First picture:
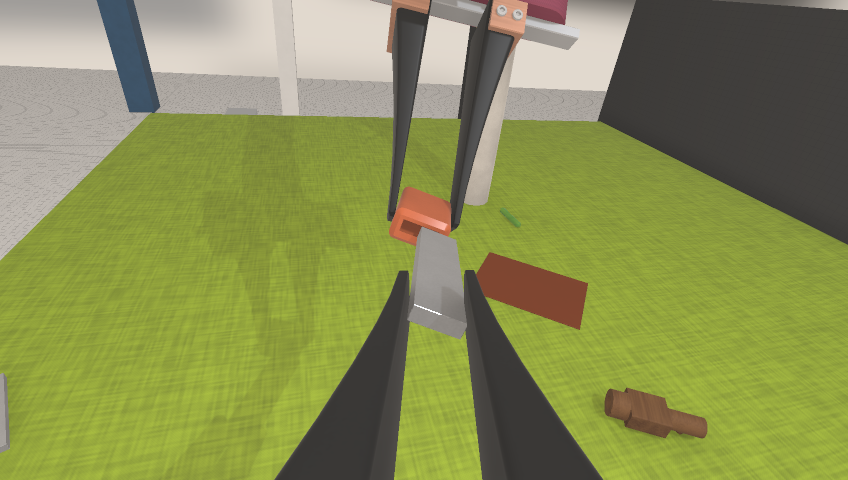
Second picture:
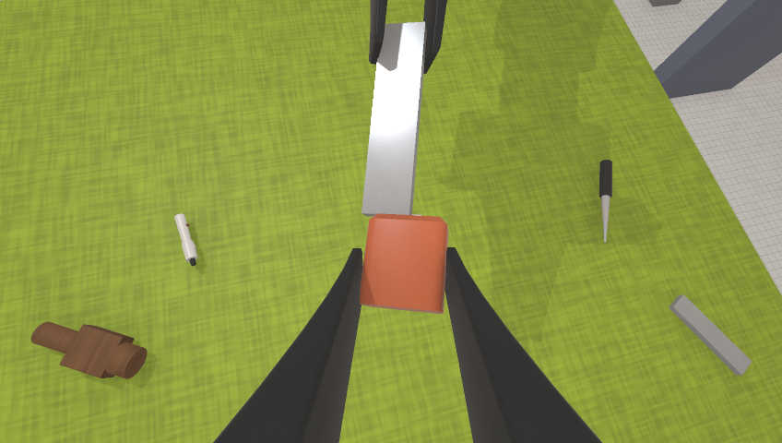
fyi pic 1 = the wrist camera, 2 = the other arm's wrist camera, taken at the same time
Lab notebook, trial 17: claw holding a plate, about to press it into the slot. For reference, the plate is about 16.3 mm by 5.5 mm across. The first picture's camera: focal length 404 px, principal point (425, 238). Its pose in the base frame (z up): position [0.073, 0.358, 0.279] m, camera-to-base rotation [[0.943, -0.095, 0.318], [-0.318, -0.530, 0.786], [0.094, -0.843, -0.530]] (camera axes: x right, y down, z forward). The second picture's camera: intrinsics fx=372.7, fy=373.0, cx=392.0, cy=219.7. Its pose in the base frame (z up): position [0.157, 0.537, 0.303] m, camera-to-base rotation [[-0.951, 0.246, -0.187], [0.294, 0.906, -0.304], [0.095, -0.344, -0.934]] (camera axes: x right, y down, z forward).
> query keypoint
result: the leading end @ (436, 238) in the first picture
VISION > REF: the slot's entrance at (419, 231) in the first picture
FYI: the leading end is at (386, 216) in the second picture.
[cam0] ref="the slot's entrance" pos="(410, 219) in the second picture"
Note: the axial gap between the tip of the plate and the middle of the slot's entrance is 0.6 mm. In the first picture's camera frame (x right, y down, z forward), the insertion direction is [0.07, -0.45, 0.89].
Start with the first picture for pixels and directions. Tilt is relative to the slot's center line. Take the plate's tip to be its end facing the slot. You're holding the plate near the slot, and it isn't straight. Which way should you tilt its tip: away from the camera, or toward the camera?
toward

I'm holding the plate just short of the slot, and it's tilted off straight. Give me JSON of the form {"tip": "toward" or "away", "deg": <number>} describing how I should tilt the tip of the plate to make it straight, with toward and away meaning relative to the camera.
{"tip": "toward", "deg": 8}

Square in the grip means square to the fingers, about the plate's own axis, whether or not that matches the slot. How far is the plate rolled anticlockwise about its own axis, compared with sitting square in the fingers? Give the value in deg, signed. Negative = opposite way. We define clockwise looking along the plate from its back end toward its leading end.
-23

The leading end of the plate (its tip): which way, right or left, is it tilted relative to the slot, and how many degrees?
Left, 2°

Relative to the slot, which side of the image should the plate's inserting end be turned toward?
Right

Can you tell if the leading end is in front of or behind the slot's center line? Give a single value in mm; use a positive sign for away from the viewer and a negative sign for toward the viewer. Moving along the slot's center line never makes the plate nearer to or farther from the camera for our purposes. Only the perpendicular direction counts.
+2

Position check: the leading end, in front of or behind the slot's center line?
behind

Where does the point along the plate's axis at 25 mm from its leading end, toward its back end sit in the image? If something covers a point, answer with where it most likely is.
(436, 260)

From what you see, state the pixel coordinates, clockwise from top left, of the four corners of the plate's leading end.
(421, 226), (456, 239), (451, 250), (417, 237)

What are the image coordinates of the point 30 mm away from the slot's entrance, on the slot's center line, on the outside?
(413, 266)

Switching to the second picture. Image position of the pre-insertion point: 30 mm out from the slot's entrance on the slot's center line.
(418, 139)

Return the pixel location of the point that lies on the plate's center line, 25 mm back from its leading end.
(393, 145)

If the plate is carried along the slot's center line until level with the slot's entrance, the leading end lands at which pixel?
(386, 217)

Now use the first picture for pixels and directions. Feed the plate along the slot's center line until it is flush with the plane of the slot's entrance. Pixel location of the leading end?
(436, 237)
